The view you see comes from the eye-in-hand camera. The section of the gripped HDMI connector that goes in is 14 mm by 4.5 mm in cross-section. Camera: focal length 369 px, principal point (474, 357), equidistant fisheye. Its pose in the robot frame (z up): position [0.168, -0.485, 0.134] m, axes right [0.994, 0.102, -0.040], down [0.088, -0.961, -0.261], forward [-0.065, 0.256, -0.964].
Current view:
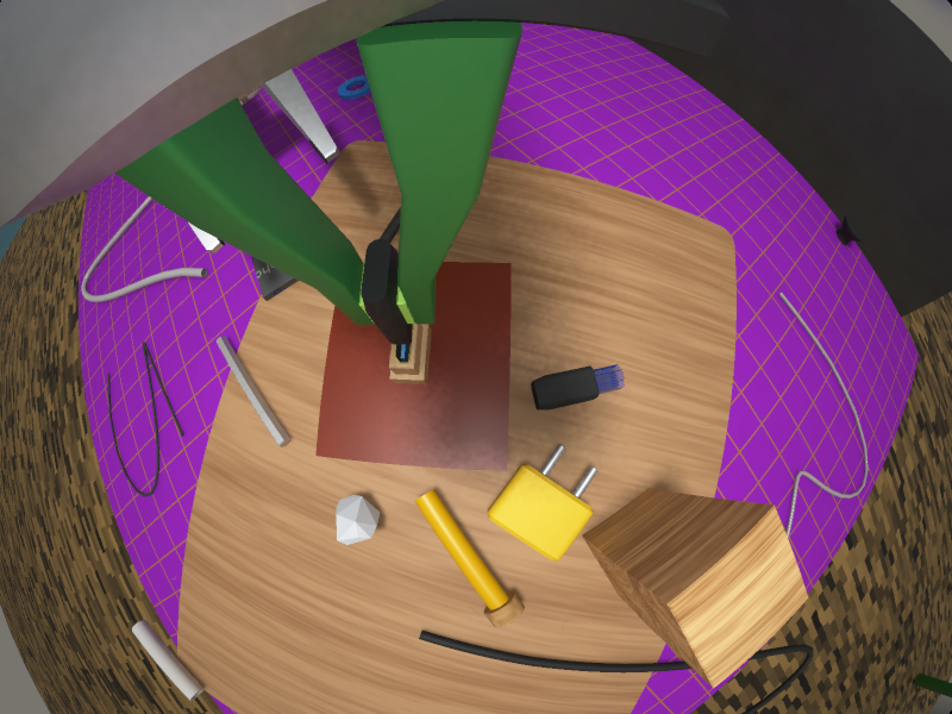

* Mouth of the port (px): (403, 342)
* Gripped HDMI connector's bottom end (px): (405, 323)
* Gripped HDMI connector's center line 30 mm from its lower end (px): (383, 282)
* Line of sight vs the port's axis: 22 deg
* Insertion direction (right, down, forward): [0.04, 0.26, 0.96]
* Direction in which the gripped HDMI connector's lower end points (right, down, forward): [0.00, 0.23, 0.97]
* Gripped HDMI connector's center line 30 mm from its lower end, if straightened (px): (378, 279)
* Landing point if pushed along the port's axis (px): (415, 339)
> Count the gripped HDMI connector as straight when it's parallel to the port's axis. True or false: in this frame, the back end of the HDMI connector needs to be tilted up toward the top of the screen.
True
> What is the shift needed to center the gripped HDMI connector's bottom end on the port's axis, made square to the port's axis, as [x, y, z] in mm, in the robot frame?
[-4.1, -1.7, 0.0]
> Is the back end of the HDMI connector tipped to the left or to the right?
right
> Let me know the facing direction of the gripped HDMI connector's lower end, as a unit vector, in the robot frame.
[-0.04, 0.03, -1.00]
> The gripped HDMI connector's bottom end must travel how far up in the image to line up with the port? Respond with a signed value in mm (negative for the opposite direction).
-1.2
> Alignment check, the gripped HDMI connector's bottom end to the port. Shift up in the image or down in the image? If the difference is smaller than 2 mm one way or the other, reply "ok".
ok
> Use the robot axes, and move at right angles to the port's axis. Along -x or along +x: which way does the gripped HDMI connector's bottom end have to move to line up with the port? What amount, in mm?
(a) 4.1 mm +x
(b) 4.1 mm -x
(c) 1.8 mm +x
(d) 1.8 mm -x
b
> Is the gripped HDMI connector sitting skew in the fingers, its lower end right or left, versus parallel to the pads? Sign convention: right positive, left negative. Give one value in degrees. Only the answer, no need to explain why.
0
